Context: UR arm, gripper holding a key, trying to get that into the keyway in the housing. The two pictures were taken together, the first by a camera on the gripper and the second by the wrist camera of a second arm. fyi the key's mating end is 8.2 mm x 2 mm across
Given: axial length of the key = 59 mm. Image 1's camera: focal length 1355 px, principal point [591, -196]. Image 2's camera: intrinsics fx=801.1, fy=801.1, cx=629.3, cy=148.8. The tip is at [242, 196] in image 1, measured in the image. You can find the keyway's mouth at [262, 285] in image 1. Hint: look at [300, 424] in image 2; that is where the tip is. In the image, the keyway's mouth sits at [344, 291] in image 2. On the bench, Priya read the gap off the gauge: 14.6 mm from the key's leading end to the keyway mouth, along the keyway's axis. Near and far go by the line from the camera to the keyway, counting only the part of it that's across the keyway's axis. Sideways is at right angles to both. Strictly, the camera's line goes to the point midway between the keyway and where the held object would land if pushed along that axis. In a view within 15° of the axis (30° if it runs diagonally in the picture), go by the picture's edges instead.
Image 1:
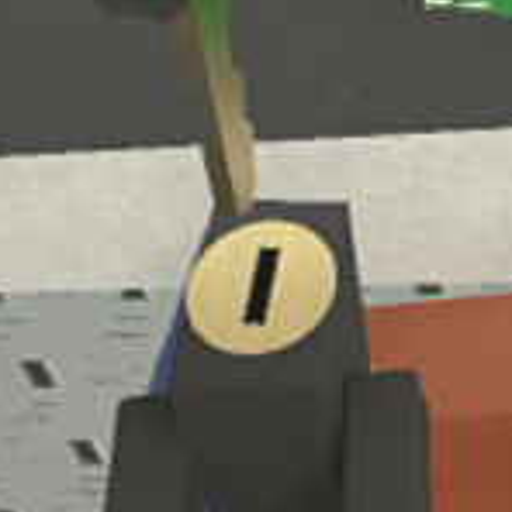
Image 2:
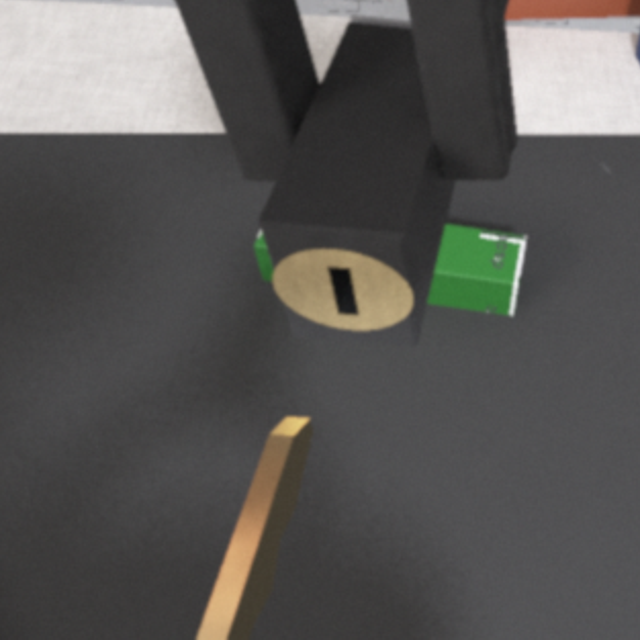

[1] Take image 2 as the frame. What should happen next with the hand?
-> It's lined up and straight, so guide it straight in.
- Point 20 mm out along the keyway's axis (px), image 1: [234, 160]
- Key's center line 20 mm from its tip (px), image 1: [210, 50]
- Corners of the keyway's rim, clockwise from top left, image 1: [259, 246], [281, 247], [265, 326], [241, 325]
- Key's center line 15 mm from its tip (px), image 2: [240, 606]
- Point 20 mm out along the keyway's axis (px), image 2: [281, 483]
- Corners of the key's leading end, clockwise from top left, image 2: [286, 416], [309, 418], [313, 431], [291, 429]
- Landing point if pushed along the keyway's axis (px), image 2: [343, 291]
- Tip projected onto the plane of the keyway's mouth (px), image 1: [262, 285]
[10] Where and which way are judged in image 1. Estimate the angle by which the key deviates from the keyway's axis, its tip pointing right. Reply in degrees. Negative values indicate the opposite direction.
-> 0
